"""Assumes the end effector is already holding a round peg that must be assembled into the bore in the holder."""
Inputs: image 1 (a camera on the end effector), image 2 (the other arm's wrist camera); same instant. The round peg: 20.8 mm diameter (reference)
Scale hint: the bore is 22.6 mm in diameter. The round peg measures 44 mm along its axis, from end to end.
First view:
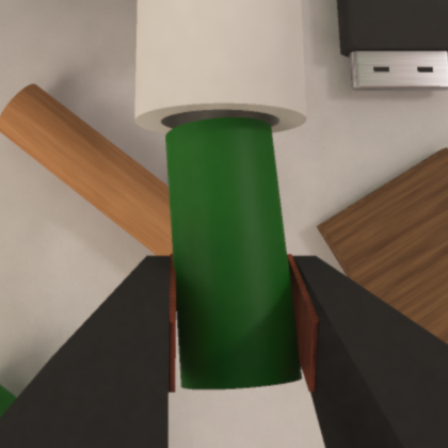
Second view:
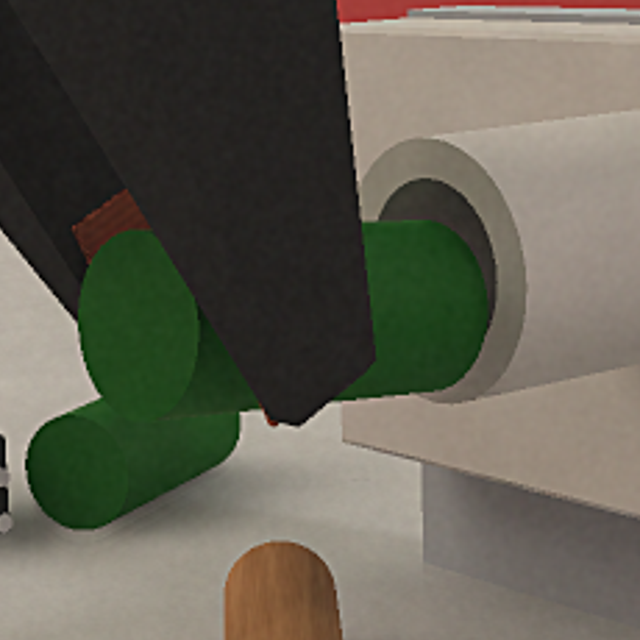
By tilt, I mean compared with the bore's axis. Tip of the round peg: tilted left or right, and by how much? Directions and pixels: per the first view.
Left by 4°
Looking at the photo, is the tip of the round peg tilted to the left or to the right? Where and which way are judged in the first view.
To the left.
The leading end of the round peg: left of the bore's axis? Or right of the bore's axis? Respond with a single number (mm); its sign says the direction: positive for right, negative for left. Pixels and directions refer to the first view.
0
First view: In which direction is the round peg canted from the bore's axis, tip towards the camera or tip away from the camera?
away
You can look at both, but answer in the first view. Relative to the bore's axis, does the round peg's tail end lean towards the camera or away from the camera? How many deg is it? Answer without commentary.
towards, 5 degrees
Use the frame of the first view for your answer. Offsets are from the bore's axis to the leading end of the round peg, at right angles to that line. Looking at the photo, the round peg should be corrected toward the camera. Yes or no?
Yes
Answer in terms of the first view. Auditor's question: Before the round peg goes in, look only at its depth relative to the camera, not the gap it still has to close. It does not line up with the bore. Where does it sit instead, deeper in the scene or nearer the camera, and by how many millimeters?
Deeper in the scene, 4 mm
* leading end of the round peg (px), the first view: (218, 133)
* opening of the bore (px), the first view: (220, 122)
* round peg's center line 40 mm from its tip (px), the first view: (238, 354)
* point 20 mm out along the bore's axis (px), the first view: (221, 230)
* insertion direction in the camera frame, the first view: [0.00, -0.97, 0.25]
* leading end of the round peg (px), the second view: (424, 305)
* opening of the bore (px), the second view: (432, 271)
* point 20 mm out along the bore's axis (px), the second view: (302, 293)
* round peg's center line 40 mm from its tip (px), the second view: (168, 323)
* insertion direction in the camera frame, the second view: [0.80, -0.12, 0.59]
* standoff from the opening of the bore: 1 mm
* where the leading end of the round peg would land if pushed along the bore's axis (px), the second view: (433, 304)
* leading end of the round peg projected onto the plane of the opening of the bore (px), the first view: (218, 126)
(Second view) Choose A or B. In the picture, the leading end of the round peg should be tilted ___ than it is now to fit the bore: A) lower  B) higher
B
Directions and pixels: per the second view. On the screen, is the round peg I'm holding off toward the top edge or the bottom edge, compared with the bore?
bottom
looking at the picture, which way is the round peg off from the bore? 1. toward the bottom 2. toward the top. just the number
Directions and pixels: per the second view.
1
